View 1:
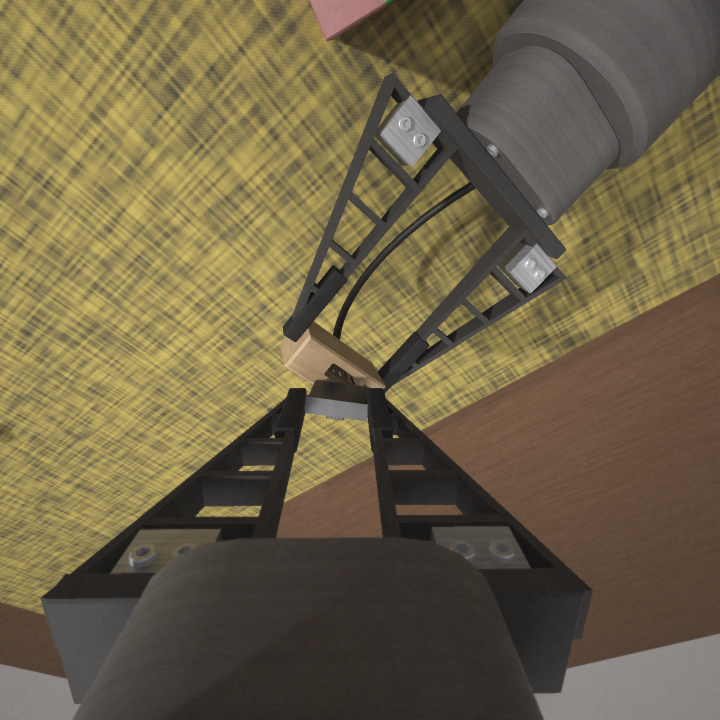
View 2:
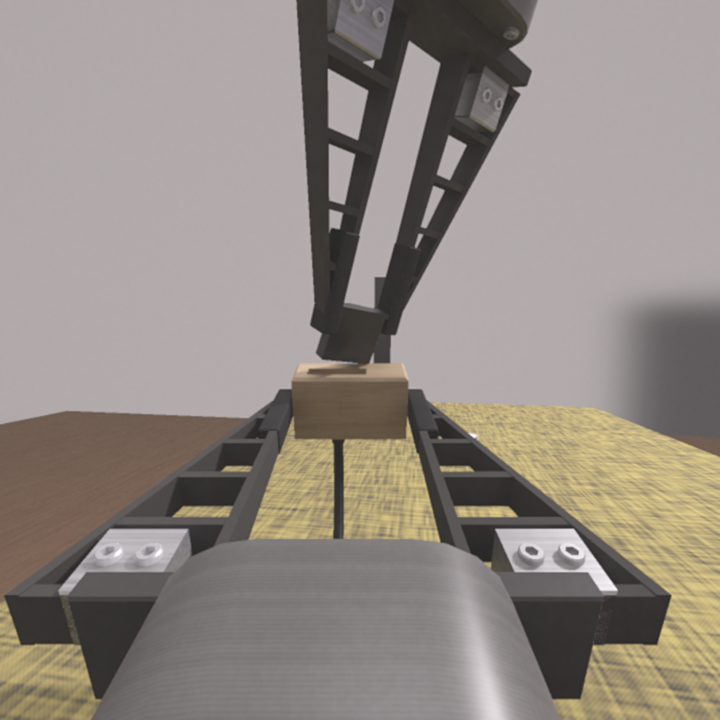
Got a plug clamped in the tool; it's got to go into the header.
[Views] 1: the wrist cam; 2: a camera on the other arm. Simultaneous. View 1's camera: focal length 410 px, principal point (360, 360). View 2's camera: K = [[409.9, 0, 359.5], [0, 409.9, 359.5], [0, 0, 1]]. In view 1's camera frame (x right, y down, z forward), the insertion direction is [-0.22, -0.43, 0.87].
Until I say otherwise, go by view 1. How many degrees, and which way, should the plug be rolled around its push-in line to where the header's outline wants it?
32° clockwise.

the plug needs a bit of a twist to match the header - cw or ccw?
cw

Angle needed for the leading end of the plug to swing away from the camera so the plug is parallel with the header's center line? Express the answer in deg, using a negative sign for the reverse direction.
-15

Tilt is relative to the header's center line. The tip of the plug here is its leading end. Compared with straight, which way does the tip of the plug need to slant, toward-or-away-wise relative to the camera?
Toward the camera

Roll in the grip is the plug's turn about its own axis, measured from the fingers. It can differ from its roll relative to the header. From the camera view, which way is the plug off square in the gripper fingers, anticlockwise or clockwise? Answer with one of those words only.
clockwise

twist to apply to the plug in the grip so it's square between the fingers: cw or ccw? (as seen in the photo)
ccw

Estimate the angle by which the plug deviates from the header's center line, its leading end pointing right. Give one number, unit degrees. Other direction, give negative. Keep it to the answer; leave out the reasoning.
10

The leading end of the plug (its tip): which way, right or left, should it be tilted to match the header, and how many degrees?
Left, 10°

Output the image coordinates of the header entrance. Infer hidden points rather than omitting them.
(348, 381)

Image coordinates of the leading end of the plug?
(340, 390)

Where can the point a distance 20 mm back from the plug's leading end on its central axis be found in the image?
(336, 406)

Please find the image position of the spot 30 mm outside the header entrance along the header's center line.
(363, 417)

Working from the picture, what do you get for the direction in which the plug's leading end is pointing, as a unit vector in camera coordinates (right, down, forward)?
[0.03, -0.26, 0.97]

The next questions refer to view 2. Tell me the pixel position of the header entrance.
(337, 371)

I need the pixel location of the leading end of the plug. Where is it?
(342, 359)

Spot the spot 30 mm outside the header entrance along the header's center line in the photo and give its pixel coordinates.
(335, 299)

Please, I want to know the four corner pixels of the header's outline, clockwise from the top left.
(308, 368), (366, 368), (366, 374), (306, 374)

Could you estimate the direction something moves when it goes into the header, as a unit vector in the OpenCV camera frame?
[0.00, 0.94, 0.34]

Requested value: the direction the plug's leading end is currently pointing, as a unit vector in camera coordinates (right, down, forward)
[-0.31, 0.90, 0.30]

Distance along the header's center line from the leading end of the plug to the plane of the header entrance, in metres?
0.0039 m

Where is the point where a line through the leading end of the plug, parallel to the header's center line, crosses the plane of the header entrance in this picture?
(343, 367)

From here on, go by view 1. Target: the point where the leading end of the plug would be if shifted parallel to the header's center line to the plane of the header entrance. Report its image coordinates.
(338, 385)

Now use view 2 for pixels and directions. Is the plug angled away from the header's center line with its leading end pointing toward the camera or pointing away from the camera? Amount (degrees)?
0°
